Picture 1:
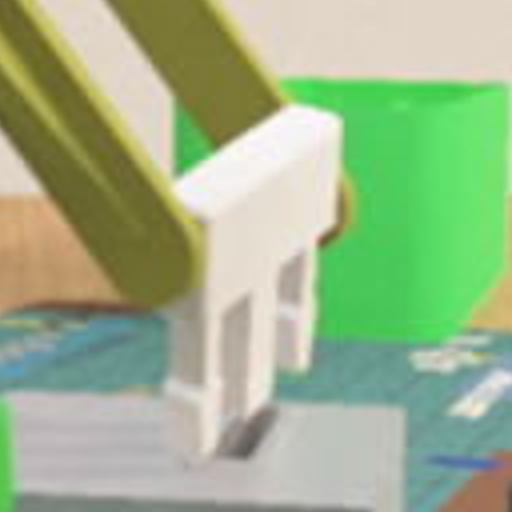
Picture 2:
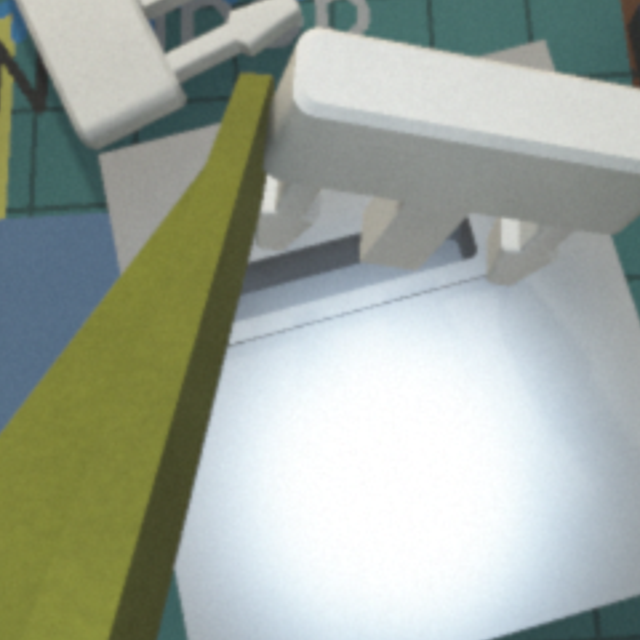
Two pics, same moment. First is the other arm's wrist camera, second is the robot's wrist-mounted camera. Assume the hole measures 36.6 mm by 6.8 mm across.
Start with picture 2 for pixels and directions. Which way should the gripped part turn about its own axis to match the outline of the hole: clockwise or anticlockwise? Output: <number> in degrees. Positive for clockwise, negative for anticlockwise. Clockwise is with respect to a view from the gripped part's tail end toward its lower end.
-19.7

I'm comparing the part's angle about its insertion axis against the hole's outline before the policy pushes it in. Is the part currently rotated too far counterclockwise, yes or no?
No.

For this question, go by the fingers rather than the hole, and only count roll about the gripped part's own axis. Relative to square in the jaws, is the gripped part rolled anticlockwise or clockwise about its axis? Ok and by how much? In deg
anticlockwise, 1.0 degrees

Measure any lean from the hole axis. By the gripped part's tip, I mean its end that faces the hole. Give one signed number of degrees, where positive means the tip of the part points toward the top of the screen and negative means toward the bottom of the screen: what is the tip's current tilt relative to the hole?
-9.3

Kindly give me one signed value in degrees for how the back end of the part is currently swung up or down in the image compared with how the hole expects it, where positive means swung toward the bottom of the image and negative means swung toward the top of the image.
-9.3°

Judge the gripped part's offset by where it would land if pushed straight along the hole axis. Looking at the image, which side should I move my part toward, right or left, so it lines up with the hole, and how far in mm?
Left, 7.0 mm

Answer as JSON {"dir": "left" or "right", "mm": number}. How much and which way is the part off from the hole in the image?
{"dir": "right", "mm": 7.0}

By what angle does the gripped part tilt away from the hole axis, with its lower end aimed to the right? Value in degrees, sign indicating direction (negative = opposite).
-16.0

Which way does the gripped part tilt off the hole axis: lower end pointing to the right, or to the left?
left

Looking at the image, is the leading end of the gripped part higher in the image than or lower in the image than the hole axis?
higher

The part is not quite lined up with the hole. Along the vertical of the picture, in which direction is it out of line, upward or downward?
Upward
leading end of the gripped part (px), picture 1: (240, 403)
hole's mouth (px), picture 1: (246, 431)
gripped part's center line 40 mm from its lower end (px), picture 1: (252, 155)
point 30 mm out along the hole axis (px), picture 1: (247, 237)
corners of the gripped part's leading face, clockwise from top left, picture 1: (165, 446), (273, 352), (308, 363), (203, 459)
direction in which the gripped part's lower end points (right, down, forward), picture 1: [-0.07, 0.85, 0.52]
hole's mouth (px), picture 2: (333, 267)
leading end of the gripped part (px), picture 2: (388, 242)
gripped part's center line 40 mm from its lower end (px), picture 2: (502, 101)
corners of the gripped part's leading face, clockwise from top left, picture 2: (261, 197), (513, 238), (513, 287), (255, 247)
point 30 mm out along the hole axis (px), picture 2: (319, 220)
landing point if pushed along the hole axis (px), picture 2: (388, 251)
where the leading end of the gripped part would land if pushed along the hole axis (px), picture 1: (239, 442)

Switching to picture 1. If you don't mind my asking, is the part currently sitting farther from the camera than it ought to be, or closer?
closer

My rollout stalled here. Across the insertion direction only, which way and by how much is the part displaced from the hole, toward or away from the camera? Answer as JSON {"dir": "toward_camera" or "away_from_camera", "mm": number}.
{"dir": "toward_camera", "mm": 7.2}

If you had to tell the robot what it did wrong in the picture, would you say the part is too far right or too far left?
I'd say it's too far left.

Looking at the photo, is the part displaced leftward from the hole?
Yes
